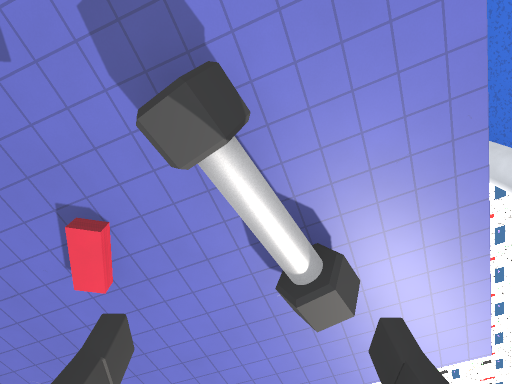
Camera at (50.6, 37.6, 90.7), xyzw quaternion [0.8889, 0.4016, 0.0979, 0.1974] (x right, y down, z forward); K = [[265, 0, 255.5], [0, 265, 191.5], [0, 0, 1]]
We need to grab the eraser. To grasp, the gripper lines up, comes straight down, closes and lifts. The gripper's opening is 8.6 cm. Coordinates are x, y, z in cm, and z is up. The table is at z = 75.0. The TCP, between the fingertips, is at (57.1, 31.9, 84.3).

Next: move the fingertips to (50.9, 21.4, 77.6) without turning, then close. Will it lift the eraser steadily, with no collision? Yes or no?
No

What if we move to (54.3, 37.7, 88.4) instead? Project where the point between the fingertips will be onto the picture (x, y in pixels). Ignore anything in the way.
(462, 305)

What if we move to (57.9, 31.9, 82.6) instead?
(265, 306)

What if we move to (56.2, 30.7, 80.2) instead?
(222, 260)

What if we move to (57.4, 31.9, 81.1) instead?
(258, 274)

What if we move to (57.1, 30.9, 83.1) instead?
(234, 317)

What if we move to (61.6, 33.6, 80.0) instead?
(330, 288)
